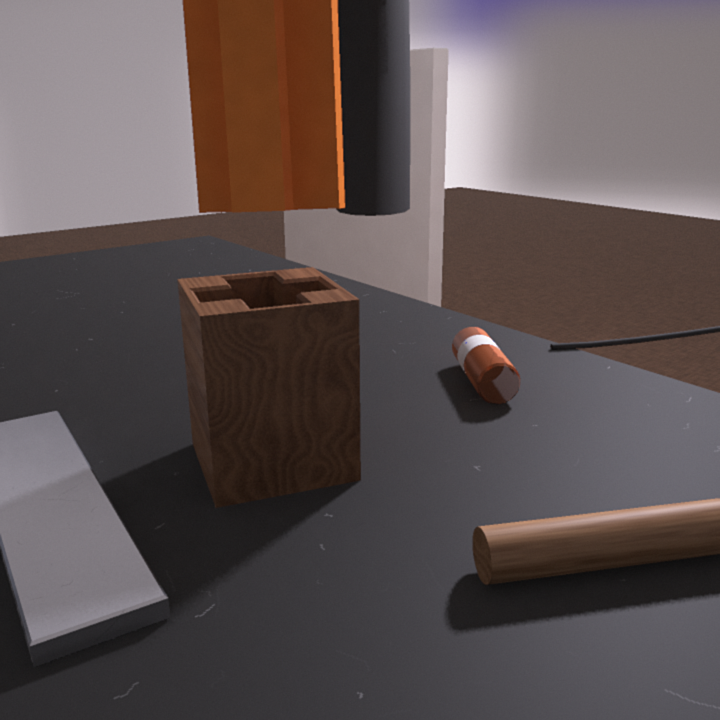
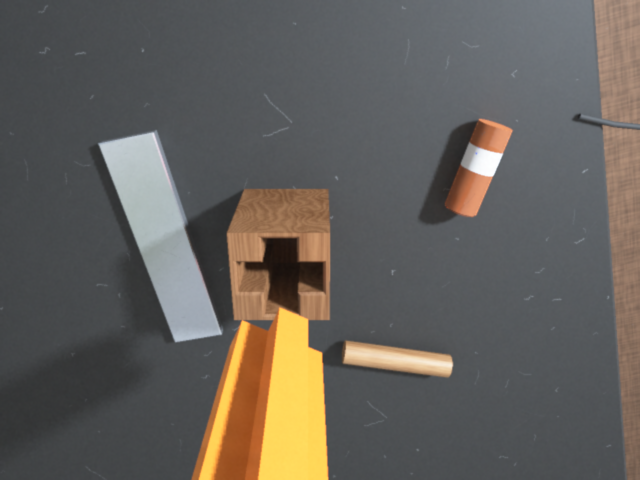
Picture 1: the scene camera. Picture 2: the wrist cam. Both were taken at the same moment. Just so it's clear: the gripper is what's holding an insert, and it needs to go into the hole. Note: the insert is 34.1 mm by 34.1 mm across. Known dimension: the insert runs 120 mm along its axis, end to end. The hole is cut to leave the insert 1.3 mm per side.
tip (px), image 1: (273, 210)
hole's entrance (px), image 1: (263, 288)
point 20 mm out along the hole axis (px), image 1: (259, 216)
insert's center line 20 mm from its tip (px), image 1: (268, 125)
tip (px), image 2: (276, 349)
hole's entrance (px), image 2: (280, 278)
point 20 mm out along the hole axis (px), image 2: (276, 303)
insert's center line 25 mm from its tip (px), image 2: (272, 385)
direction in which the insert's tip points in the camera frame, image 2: [-0.02, -0.30, 0.95]
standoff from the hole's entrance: 24.3 mm
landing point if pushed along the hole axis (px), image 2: (280, 315)
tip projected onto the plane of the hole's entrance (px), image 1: (278, 305)

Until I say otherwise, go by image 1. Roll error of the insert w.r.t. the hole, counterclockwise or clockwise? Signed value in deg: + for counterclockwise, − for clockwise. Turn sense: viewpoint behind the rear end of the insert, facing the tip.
-25.3

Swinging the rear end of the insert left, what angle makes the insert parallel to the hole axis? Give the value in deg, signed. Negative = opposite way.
-0.5

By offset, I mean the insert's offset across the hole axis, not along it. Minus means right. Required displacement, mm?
3.7 mm

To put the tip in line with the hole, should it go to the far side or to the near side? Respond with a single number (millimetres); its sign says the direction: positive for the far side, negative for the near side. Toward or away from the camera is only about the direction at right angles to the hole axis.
+18.1

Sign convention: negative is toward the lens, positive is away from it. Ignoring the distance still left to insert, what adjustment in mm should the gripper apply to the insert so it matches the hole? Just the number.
18.1

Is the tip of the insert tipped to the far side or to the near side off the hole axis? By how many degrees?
near side, 7.6°

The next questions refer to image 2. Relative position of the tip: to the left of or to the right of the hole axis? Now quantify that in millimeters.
right, 2.2 mm

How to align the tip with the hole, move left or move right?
left
